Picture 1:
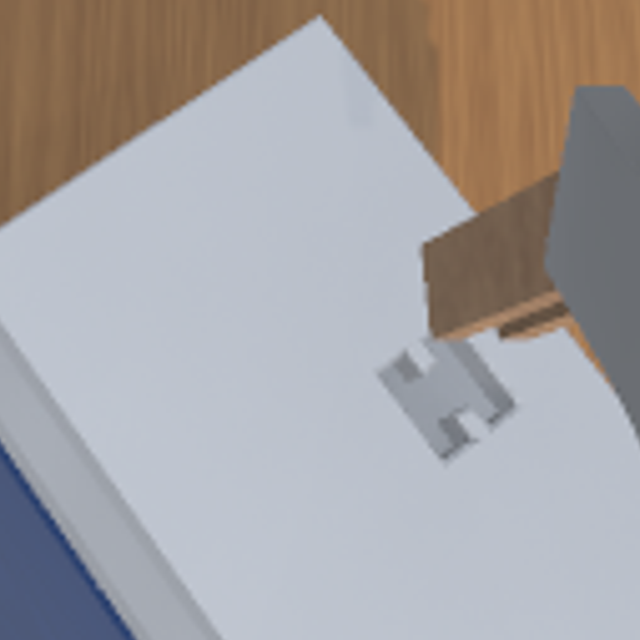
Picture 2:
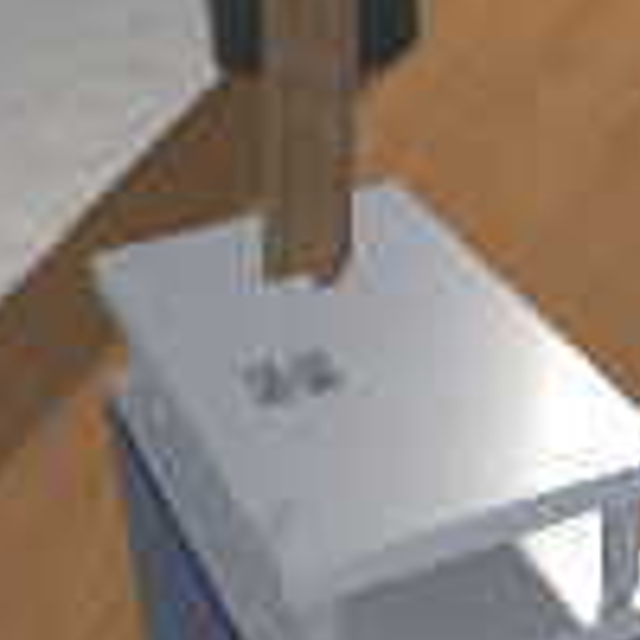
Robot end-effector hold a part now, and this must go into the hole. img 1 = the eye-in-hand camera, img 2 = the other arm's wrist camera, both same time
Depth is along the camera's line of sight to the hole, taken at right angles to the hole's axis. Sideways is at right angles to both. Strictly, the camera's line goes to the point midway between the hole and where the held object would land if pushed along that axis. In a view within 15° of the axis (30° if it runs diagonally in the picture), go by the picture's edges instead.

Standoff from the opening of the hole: 1.93 cm

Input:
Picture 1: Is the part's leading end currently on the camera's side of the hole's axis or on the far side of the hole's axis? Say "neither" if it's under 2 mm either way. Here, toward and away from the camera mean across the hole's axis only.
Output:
Camera's side
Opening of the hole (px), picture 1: (450, 388)
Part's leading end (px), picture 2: (306, 269)
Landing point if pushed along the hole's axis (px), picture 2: (320, 401)
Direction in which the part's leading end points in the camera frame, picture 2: [-0.03, 0.92, 0.40]
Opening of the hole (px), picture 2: (290, 375)
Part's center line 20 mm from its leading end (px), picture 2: (309, 117)
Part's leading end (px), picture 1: (473, 292)
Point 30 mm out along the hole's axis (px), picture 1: (589, 331)
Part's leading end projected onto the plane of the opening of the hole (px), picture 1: (393, 332)
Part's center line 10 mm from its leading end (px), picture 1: (511, 275)
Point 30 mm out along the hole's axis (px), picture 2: (267, 169)

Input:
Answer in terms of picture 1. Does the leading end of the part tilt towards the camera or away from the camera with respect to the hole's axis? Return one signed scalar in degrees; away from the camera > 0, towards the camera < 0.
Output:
6.4

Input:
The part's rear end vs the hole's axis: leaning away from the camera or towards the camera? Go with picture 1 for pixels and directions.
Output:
Towards

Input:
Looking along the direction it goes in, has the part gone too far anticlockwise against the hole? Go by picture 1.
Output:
No

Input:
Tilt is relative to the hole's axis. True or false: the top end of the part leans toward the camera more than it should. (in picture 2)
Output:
False

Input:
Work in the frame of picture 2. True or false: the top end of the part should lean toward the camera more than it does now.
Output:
True
